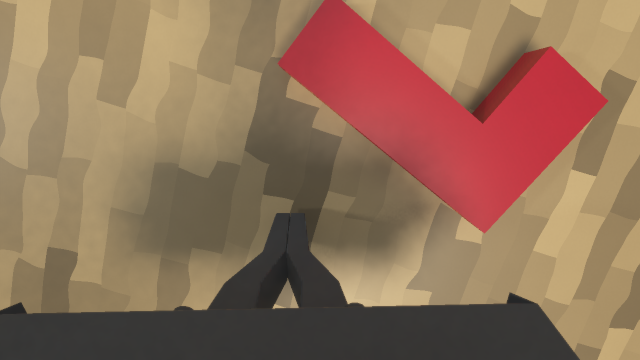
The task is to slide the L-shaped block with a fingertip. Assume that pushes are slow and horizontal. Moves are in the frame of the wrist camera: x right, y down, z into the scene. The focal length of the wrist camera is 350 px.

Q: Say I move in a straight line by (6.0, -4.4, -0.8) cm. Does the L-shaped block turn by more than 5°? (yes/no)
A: no

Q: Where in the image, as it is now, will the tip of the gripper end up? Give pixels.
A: (460, 105)
